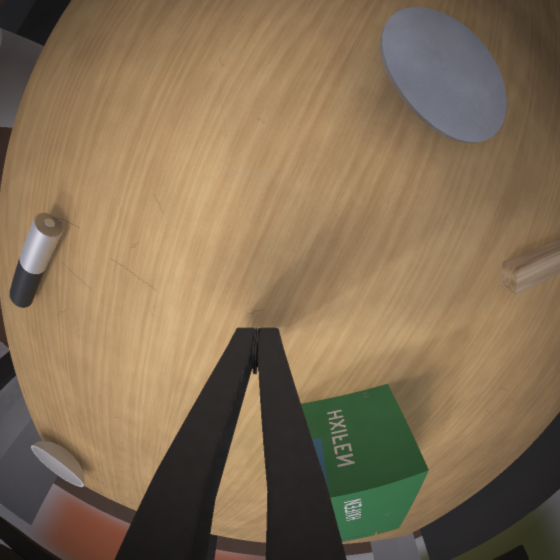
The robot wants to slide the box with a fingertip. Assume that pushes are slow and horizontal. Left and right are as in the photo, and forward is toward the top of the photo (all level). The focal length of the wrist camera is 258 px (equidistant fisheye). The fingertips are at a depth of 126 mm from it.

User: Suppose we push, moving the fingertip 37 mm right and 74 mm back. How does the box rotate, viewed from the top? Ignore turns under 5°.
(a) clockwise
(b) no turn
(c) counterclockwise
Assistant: b

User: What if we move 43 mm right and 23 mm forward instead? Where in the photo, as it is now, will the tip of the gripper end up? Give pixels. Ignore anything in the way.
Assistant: [346, 295]

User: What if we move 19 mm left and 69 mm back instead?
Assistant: [234, 424]
